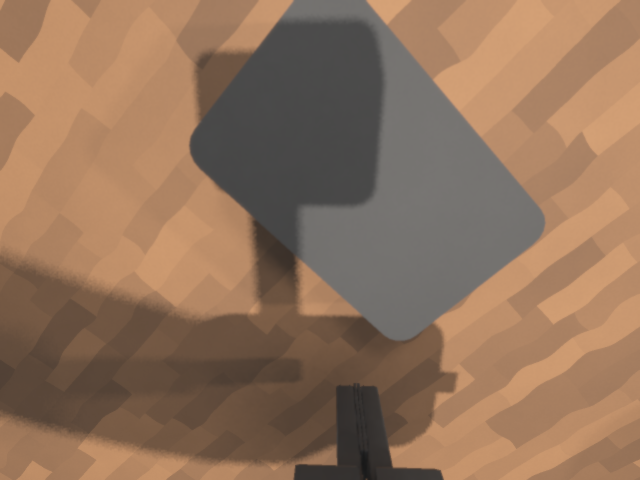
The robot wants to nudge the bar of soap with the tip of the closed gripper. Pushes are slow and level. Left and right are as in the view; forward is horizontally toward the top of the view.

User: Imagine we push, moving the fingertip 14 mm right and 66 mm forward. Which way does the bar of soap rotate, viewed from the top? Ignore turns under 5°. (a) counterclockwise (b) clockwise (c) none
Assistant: a
